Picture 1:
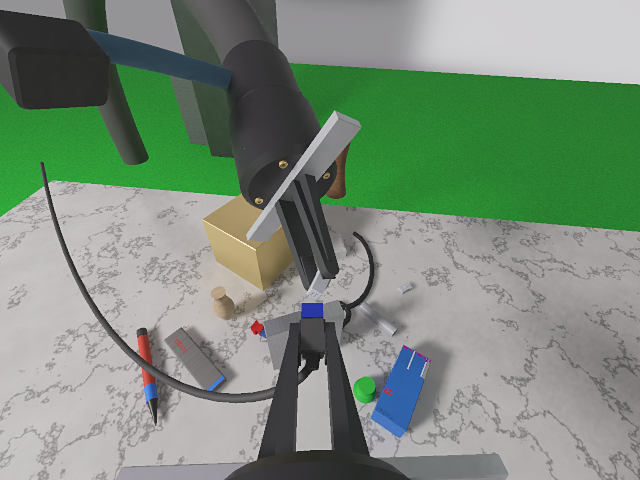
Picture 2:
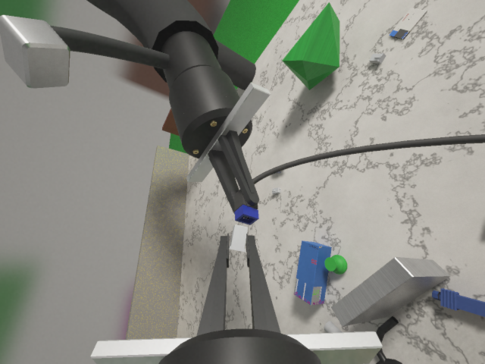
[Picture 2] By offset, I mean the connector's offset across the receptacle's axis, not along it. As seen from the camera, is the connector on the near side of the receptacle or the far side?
near
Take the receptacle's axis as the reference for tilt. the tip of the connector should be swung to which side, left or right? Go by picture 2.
left
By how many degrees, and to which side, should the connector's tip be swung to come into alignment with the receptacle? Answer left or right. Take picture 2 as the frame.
12 degrees, left
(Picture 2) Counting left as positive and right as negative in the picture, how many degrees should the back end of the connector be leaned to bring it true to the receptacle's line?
-12°
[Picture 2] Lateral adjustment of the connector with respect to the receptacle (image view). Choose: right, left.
Right
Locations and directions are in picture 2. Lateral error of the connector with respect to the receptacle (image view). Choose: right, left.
Left
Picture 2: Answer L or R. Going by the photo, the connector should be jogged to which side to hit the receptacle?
R
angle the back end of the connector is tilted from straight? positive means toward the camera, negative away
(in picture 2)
-22°
